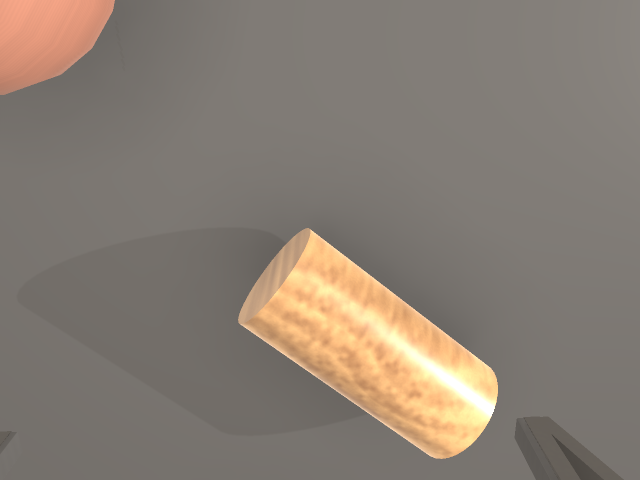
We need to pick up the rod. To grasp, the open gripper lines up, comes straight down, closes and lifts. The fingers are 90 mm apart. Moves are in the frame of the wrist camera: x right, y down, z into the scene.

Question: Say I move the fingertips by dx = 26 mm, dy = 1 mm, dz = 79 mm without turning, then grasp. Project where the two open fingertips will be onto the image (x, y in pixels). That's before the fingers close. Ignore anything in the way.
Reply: (233, 357) and (510, 349)

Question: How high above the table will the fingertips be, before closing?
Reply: 26 mm

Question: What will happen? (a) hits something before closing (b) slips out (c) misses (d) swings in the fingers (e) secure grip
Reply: b
